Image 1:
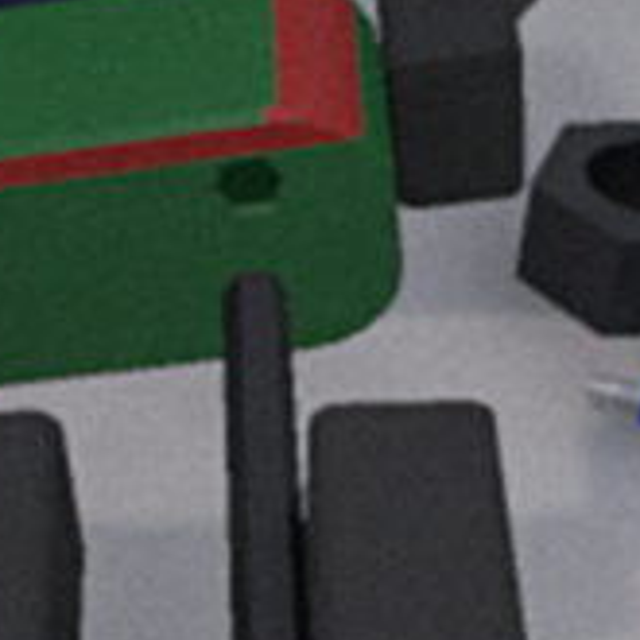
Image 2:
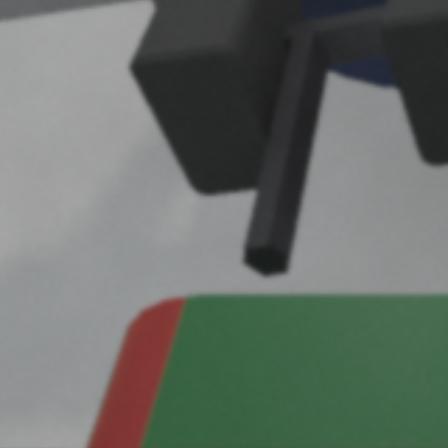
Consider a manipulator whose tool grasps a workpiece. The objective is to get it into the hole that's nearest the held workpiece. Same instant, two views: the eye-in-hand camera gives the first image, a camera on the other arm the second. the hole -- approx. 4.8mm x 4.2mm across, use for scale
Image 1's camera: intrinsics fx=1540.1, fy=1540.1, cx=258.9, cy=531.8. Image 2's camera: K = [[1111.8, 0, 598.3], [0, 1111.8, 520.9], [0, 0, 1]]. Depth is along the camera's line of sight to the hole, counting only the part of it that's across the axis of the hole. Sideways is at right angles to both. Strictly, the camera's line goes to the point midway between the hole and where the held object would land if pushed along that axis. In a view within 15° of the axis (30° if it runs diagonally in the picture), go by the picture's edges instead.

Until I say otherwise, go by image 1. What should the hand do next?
Twist the workpiece 12 deg counterclockwise, as seen from its rear end. Then slide it straight in.
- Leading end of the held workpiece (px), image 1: (254, 290)
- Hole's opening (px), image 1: (249, 187)
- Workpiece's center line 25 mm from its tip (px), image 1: (269, 601)
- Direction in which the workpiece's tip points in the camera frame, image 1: [-0.03, -0.80, 0.60]
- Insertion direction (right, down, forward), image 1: [-0.02, -0.81, 0.59]
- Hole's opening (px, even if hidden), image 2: (246, 343)
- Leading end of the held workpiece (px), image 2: (265, 261)
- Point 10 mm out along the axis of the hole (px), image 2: (267, 260)
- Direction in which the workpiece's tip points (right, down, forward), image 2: [0.02, 0.83, -0.56]
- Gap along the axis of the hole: 10.0 mm
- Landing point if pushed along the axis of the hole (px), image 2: (244, 345)
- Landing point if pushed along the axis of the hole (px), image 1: (251, 188)
